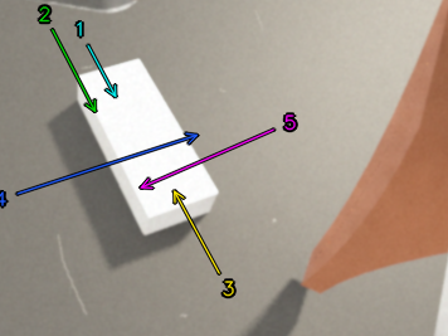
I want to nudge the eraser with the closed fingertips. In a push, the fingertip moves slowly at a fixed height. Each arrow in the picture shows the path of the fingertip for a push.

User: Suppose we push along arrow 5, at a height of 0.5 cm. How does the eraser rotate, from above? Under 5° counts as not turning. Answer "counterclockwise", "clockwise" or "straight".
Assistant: clockwise
